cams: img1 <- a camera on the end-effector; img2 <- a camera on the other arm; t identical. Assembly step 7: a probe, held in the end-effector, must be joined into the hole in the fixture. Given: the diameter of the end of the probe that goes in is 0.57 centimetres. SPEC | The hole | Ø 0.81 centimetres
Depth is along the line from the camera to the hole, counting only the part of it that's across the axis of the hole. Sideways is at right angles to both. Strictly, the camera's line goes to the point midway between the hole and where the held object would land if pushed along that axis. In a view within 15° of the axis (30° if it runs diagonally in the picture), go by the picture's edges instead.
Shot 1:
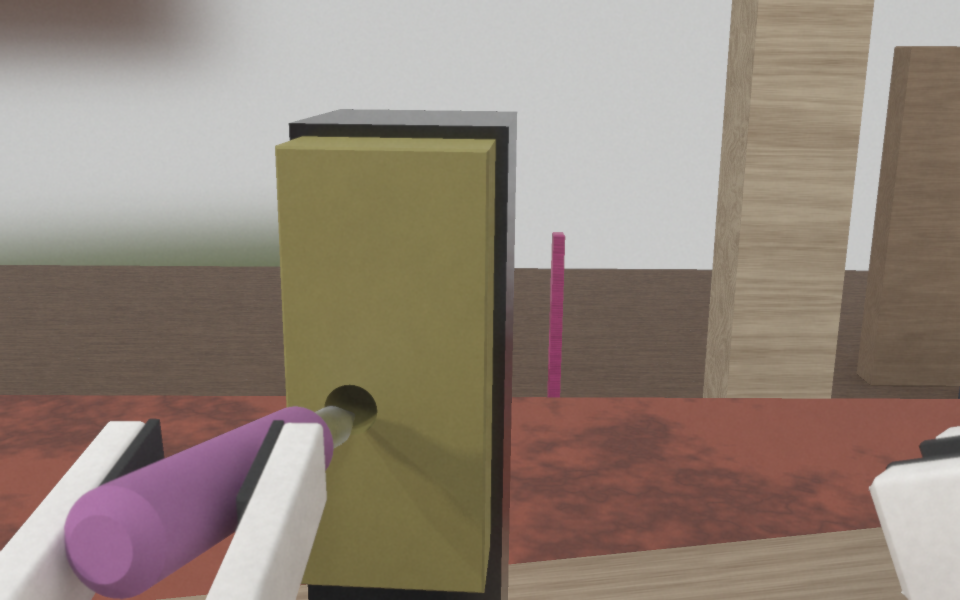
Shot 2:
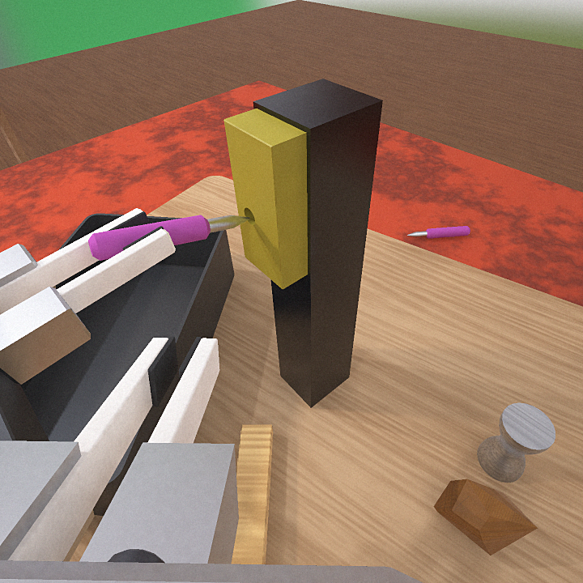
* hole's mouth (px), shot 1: x=350, y=410
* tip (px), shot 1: x=352, y=415
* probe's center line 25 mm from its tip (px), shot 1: x=285, y=450
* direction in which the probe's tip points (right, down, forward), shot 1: [0.20, -0.06, 0.98]
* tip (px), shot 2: x=249, y=218
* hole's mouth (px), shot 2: x=249, y=216
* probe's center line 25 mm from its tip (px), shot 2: x=194, y=228
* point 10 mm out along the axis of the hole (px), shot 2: x=230, y=225
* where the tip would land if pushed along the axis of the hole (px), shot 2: x=250, y=218
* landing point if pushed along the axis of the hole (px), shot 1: x=352, y=414
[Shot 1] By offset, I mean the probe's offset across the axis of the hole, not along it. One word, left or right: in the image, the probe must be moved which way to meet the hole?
left
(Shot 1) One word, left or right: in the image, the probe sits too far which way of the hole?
right
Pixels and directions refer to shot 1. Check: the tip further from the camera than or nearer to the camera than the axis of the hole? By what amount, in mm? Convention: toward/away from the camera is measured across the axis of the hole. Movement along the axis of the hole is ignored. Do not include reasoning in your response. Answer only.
further, 0.5 mm
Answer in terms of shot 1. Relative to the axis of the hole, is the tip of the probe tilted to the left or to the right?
right
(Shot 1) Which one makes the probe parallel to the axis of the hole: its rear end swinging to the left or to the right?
right
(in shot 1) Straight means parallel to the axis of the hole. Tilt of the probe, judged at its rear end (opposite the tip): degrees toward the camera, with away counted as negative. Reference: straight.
6°
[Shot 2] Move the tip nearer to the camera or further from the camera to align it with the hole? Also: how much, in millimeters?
nearer, 0.3 mm
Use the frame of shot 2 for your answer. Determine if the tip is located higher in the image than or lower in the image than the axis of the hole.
lower
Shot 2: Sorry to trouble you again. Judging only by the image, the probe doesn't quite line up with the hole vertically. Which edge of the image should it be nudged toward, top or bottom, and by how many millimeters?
Top, 0.8 mm
